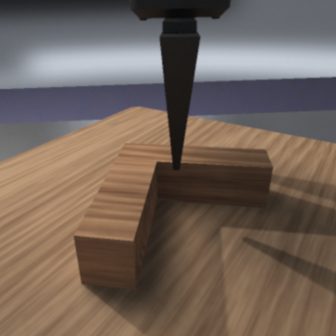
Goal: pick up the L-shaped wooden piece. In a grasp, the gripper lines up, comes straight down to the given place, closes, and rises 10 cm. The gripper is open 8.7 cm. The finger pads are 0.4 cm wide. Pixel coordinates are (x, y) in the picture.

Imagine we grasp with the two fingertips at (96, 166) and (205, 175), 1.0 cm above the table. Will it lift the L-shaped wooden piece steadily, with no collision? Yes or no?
No
